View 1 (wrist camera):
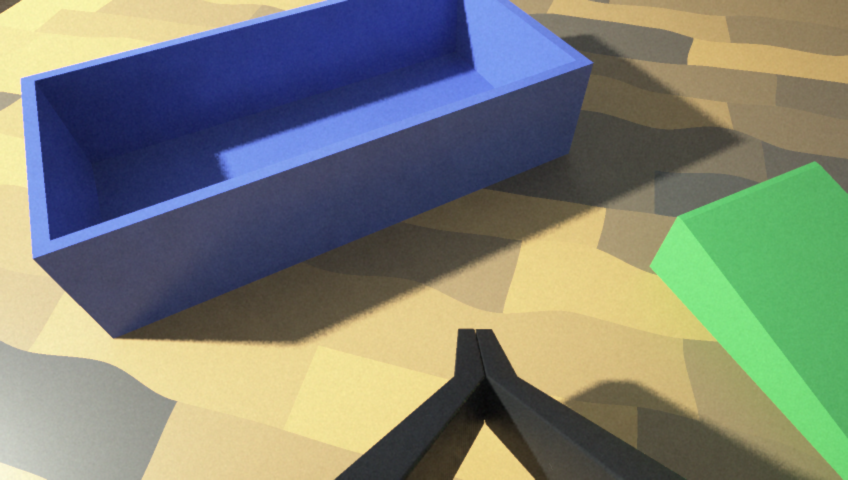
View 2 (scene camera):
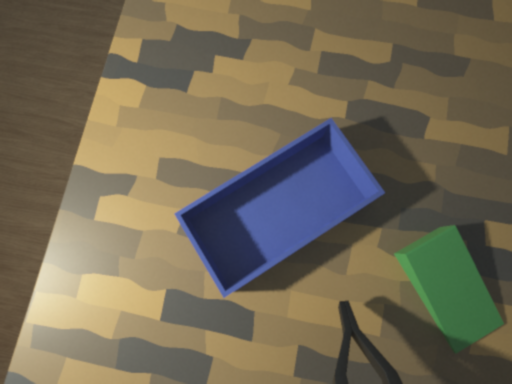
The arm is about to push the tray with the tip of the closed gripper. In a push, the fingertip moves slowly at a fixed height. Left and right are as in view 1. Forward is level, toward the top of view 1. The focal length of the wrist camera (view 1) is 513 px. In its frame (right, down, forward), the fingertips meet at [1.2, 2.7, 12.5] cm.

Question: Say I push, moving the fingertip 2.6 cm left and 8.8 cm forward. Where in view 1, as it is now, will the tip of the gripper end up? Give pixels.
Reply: [384, 122]

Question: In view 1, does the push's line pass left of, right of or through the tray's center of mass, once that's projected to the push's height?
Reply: Right of it

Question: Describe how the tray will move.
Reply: It slides, and turns counterclockwise by about 15° (seen from above).
